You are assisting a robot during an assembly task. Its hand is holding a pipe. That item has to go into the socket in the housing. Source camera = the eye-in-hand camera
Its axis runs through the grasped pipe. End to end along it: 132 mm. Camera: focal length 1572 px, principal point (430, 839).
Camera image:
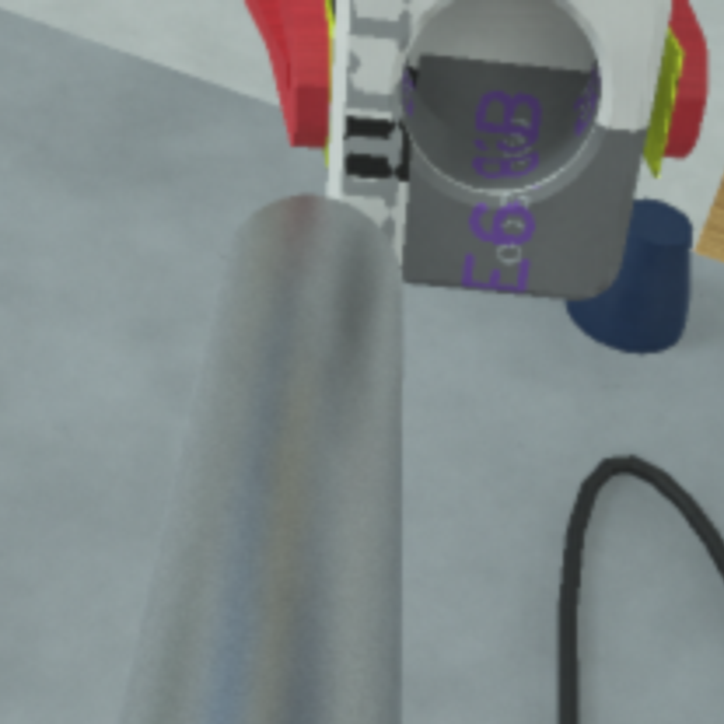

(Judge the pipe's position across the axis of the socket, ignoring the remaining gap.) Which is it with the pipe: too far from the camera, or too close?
Too far from the camera, 18.6 mm.
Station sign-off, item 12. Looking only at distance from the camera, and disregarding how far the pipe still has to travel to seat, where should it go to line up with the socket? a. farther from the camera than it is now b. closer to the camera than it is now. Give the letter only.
b
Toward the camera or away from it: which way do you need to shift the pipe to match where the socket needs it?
Toward
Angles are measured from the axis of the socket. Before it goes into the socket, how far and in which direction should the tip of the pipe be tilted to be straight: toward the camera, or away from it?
7° toward the camera
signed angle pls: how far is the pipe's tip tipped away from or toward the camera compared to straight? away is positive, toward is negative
+7°
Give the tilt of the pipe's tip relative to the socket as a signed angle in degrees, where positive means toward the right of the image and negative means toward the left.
-2°
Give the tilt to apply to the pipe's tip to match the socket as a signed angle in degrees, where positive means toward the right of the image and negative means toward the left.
+2°
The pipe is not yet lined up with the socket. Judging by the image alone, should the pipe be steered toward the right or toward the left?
Toward the right
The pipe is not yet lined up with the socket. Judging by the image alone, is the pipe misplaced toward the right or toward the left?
Toward the left
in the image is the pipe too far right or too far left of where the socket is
too far left
